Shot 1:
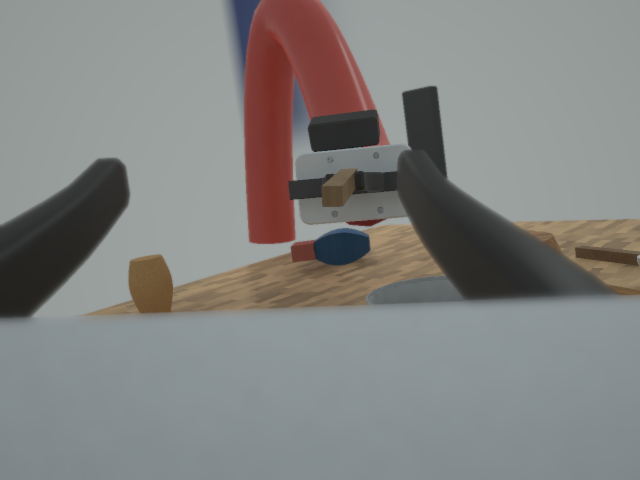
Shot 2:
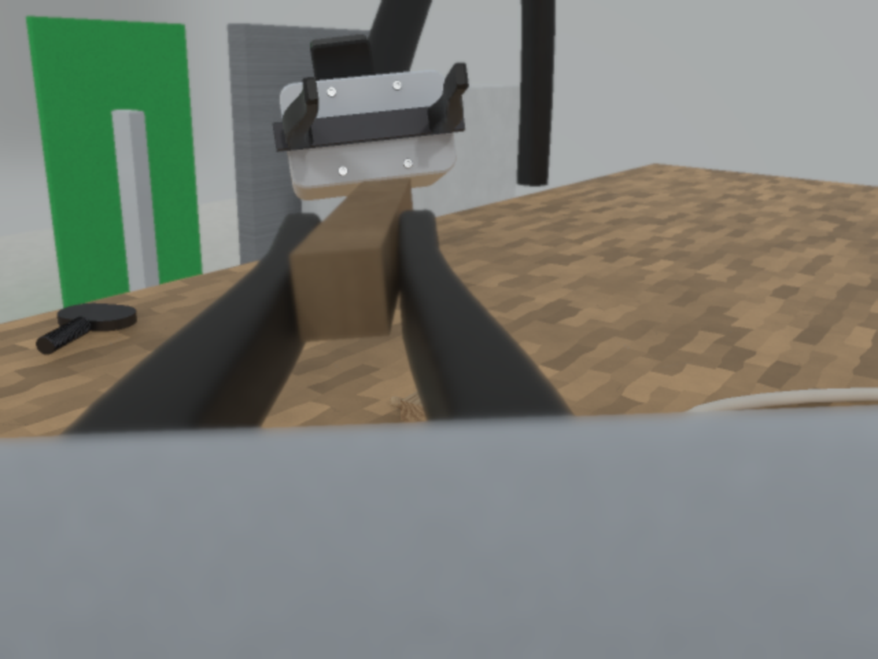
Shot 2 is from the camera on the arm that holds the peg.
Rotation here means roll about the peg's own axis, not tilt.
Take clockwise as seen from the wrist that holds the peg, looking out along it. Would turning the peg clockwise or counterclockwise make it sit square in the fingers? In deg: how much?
clockwise, 3°
